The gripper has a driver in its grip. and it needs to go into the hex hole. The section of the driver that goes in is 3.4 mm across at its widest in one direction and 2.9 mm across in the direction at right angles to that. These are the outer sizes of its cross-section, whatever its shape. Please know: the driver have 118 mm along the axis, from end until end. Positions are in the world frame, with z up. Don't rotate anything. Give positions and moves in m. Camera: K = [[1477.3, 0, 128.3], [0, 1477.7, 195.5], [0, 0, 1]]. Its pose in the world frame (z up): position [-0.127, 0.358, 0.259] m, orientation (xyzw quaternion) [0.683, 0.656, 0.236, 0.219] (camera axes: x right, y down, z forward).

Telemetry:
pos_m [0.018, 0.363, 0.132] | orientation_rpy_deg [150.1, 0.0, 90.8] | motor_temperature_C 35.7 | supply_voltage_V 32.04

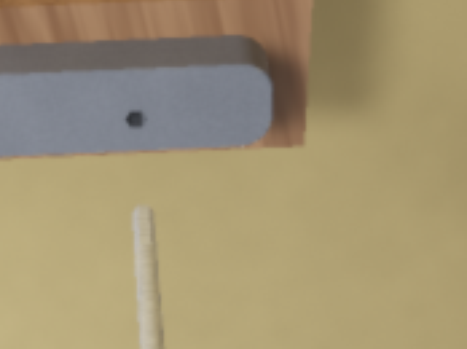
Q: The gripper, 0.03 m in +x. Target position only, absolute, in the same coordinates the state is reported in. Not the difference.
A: [0.048, 0.363, 0.132]
